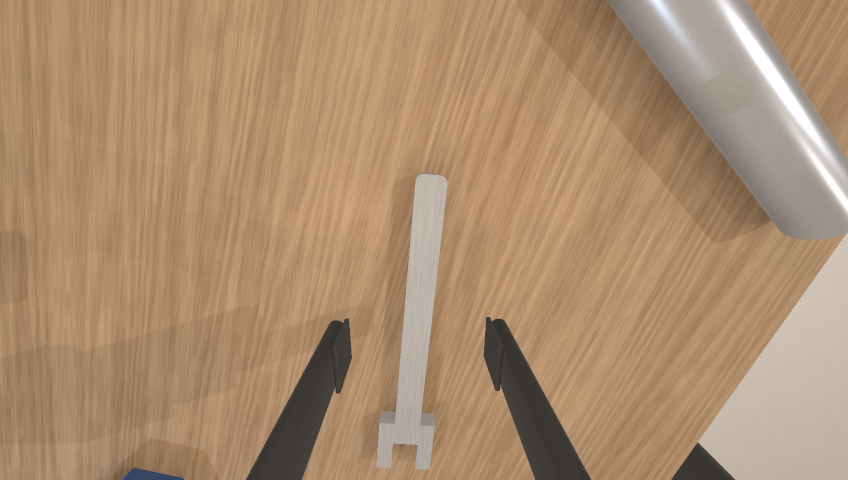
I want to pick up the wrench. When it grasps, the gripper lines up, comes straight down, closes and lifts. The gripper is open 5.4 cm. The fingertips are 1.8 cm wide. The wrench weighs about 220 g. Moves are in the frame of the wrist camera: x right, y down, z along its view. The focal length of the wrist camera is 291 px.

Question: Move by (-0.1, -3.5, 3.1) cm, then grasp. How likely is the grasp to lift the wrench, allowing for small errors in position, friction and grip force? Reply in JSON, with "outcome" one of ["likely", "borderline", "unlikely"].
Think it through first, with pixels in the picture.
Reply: Open fingertips: (364, 249) and (470, 248)
Their height above the table: 0.6 cm
Way in: clear.
The fingers overlap it by 0.3 cm from their tips.
Width at the pads: 1.6 cm
Once gripped, the pads press on it head-on.
Weight: about 220 g
Center of mass: (414, 351), 6.2 cm horizontally from the middle of where it's gripped
The pads can hold that.
Answer: {"outcome": "likely"}

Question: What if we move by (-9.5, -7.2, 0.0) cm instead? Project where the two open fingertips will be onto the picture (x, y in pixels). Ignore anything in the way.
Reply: (113, 159) and (250, 160)

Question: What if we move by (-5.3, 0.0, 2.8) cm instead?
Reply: (258, 319) and (367, 318)

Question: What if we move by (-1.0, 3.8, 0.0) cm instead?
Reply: (326, 433) and (460, 431)

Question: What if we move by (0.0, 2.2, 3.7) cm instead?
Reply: (368, 355) and (470, 353)

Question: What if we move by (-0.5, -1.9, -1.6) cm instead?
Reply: (324, 297) and (480, 296)

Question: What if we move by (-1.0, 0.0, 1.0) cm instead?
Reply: (332, 330) and (456, 329)

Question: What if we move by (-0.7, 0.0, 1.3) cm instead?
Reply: (342, 328) and (463, 327)

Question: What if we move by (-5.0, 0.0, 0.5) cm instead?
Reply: (233, 333) and (363, 332)
